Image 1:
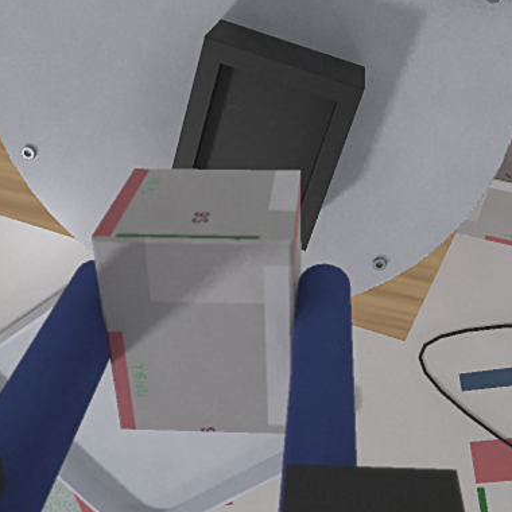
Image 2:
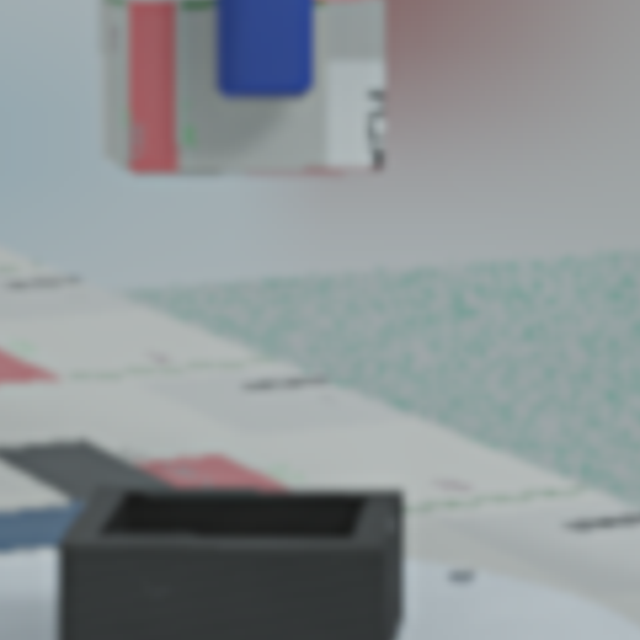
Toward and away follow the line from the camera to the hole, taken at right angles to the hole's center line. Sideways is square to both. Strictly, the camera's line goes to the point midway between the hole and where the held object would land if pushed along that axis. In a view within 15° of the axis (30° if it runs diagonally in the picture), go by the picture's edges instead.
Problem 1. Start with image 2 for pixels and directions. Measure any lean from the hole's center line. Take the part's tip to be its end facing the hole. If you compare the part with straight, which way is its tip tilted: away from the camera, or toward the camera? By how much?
Toward the camera, 3 degrees

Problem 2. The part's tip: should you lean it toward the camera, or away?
away

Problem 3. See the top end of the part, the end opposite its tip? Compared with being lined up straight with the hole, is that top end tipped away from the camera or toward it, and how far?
Away from the camera, 3 degrees.

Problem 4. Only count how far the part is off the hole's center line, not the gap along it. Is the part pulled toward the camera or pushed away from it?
pushed

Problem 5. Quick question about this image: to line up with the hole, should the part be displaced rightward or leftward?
It should be displaced leftward.

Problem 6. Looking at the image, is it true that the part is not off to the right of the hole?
No
